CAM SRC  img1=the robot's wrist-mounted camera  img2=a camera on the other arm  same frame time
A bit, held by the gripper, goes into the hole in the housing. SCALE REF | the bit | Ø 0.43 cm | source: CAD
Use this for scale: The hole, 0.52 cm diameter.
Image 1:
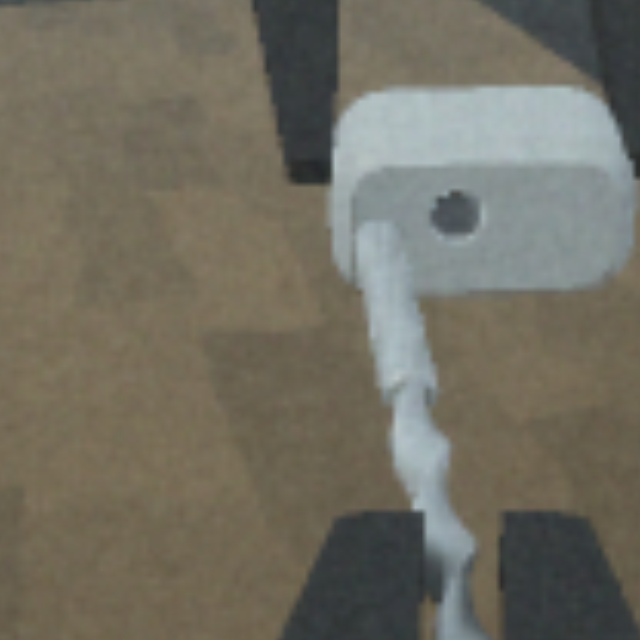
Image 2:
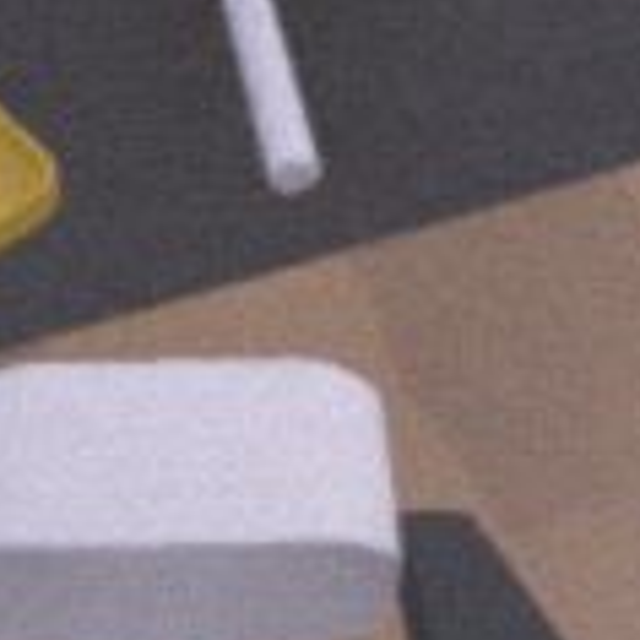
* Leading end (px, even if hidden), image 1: (376, 239)
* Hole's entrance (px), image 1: (456, 218)
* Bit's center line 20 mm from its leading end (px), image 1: (402, 356)
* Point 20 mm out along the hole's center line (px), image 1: (466, 316)
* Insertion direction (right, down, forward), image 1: [-0.03, -0.43, 0.90]
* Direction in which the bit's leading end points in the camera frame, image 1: [-0.14, -0.43, 0.89]
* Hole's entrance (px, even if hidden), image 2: (205, 407)
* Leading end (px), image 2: (295, 177)
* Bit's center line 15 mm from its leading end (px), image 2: (263, 60)
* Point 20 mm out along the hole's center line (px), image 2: (197, 215)
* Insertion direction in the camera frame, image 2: [0.01, 0.75, -0.66]
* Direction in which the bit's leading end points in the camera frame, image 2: [0.12, 0.75, -0.66]
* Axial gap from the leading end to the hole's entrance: 17.7 mm
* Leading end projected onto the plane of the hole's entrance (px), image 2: (315, 352)
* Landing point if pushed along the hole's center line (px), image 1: (377, 159)

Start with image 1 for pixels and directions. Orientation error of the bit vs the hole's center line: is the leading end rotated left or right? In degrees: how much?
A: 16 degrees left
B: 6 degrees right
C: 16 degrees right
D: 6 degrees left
D

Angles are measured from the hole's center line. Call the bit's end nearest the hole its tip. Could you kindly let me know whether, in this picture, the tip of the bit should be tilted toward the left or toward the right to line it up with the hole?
The tip should be tilted toward the right.

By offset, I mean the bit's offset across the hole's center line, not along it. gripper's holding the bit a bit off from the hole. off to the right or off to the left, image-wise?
to the left

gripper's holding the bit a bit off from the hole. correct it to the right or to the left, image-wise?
to the right

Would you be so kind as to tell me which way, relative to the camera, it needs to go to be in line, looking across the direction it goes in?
Away from the camera

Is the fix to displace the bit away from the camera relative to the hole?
Yes
